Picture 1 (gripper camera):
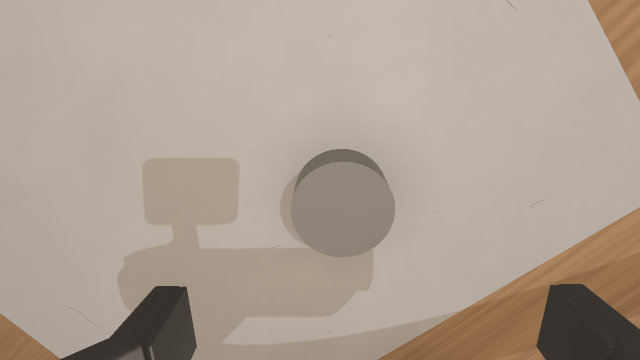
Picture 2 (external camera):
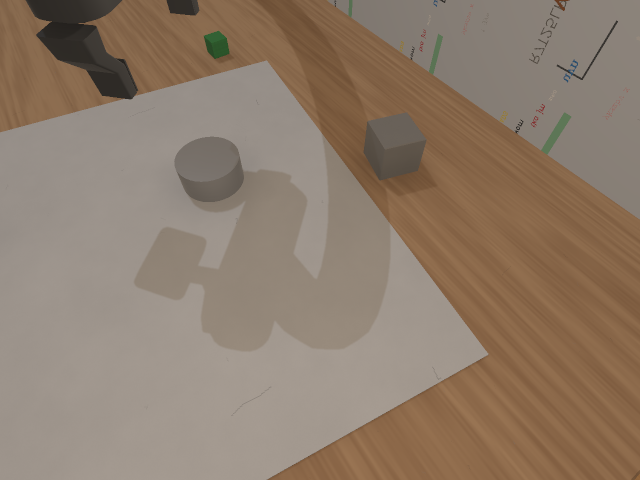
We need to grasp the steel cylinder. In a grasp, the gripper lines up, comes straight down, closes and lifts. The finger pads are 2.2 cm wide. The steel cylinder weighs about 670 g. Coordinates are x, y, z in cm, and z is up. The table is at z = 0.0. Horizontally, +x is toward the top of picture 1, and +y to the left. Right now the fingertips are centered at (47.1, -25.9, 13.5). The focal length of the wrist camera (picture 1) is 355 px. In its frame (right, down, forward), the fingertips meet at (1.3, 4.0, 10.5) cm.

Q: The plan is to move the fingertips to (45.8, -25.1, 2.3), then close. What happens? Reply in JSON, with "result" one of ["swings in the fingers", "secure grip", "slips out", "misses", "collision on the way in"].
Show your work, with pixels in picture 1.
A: Open fingertips: (248, 205) and (418, 203)
Their height above the table: 2.3 cm
Way in: clear.
The fingers overlap it by 0.6 cm from their tips.
Width at the pads: 6.1 cm
Once gripped, the pads press on it head-on.
Weight: about 670 g
Center of mass: (341, 202), 0.2 cm horizontally from the middle of where it's gripped
The pads can hold that.
Answer: {"result": "secure grip"}
